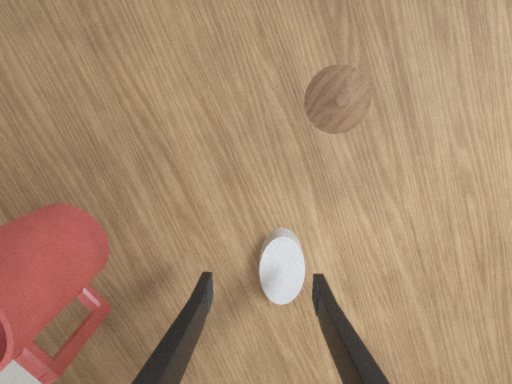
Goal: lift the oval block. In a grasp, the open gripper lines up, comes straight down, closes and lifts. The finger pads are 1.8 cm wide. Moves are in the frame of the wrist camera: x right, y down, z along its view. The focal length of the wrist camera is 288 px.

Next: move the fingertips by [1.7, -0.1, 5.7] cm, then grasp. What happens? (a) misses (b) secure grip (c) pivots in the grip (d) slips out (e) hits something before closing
b
